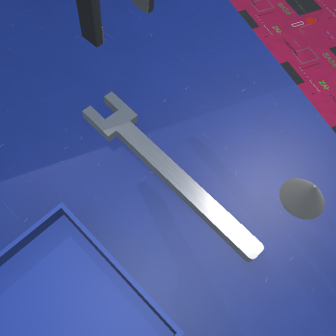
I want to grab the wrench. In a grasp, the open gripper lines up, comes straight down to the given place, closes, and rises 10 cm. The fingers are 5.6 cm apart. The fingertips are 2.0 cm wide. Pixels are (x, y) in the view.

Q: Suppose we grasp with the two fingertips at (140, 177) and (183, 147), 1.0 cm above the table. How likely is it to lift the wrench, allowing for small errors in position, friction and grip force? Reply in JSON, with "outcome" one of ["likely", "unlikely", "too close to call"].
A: {"outcome": "too close to call"}
